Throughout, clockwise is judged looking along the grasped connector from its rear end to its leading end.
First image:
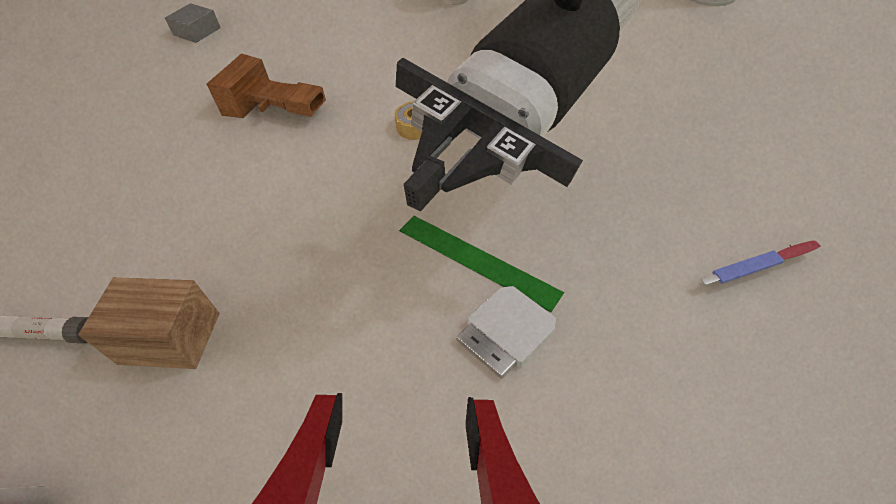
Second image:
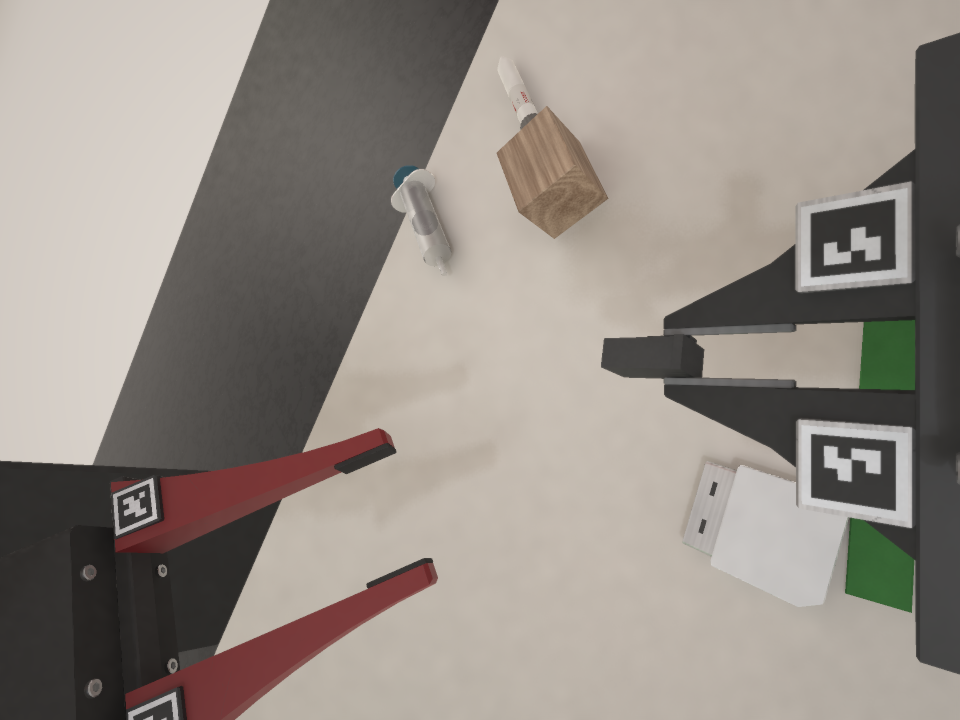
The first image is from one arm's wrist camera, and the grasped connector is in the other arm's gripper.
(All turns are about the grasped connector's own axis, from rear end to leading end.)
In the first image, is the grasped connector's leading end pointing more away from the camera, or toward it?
toward
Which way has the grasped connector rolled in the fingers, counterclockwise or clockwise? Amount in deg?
clockwise, 13.1 deg
